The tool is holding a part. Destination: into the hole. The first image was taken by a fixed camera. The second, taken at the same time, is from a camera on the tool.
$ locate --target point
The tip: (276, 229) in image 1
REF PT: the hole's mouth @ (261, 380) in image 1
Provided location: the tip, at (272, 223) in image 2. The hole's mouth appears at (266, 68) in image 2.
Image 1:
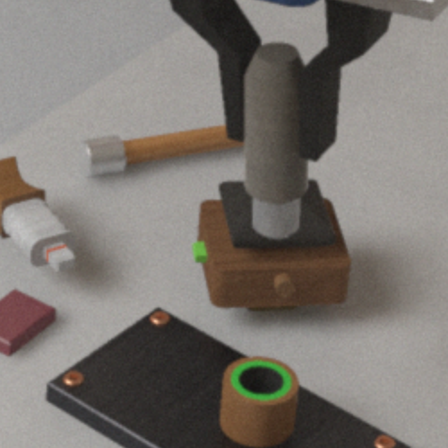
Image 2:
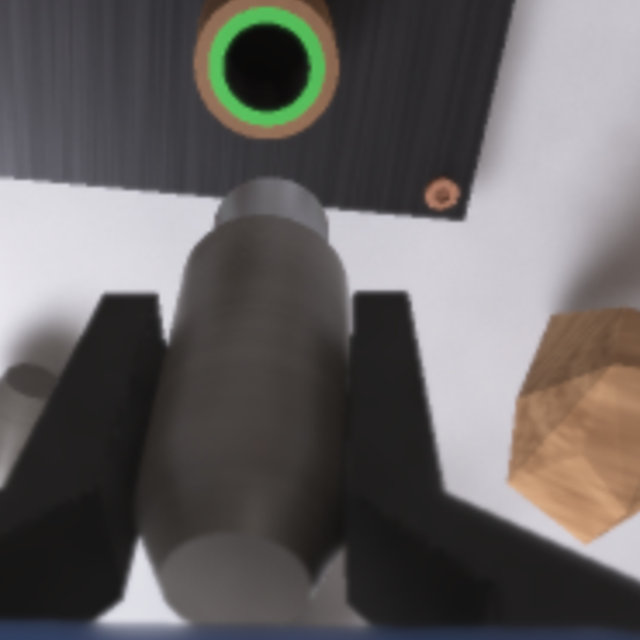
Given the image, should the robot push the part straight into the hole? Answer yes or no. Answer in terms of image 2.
No. Swing the part's tail end 3.9° right, pivoting on its tip. Then slide it straight in.

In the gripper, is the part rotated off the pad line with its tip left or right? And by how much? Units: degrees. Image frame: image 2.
1.8° left
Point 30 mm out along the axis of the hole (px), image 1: (270, 293)
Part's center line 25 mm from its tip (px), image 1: (276, 149)
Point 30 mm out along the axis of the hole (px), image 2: (270, 148)
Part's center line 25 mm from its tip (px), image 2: (258, 354)
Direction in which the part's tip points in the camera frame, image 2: [0.02, -0.66, 0.75]
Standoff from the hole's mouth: 51.1 mm
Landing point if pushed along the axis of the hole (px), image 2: (266, 68)
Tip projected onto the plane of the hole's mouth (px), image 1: (260, 380)
